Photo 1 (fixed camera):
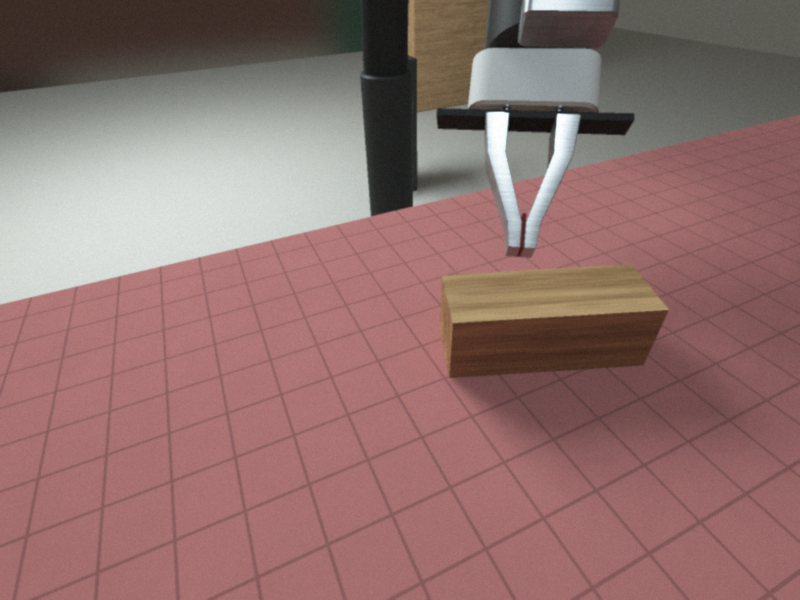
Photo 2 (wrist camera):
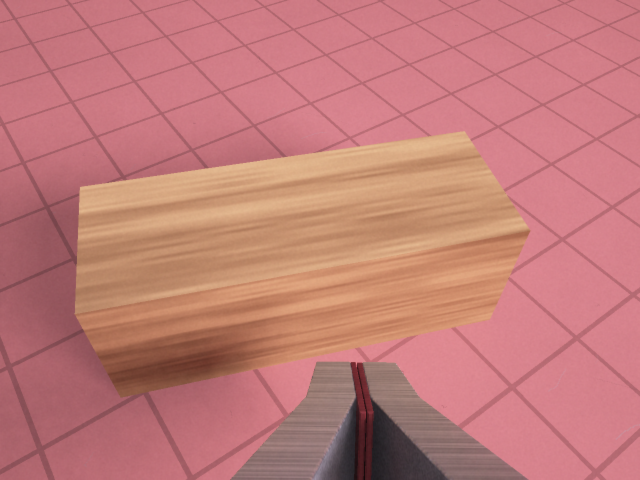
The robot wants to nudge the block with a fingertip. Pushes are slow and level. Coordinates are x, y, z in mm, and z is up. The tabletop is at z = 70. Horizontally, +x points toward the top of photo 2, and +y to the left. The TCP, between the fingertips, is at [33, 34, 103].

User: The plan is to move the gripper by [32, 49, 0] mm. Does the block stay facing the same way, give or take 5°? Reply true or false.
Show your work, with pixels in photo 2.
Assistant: The push goes from [354, 408] to [151, 285].
In photo 2, it goes mostly left.
The center of mass is at [300, 258]. Projected to the push's height, it's at [300, 229].
The push's line passes below the center of mass.
Pushing left, below the center of mass, turns it clockwise.
Answer: false
